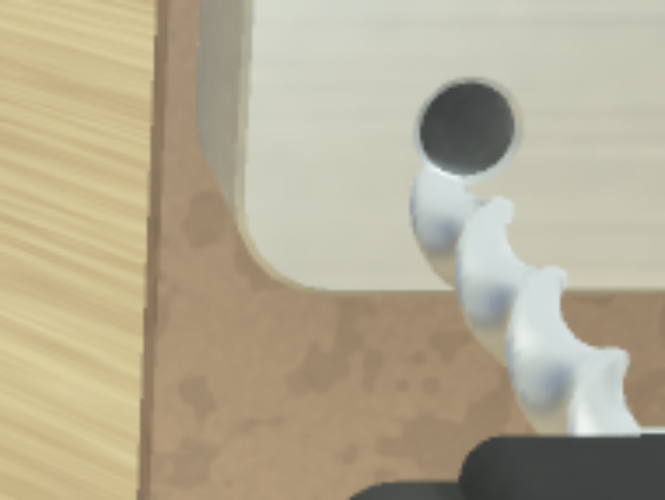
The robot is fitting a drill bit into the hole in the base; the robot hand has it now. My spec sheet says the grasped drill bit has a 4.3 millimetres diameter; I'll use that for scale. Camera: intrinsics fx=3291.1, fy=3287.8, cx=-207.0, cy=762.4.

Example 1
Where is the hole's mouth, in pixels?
(468, 131)

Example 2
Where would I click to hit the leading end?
(449, 204)

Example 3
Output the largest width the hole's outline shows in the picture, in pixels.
98 px

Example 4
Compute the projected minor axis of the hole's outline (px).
89 px

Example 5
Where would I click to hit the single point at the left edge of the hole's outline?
(421, 131)

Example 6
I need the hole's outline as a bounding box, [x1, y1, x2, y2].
[421, 84, 516, 177]

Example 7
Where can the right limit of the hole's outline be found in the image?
(515, 131)

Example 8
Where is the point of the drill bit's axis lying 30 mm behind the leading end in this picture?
(599, 418)

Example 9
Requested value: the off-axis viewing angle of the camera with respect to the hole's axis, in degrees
17°

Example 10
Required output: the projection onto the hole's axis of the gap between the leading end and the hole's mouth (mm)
15.6 mm

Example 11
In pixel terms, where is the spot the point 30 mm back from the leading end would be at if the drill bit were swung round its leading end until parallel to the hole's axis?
(599, 418)

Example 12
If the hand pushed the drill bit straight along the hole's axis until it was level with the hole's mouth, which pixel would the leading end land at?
(392, 122)

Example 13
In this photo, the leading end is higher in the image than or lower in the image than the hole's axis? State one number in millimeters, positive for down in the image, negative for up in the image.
-0.4

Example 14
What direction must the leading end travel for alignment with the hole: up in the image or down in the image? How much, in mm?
Down, 0.4 mm
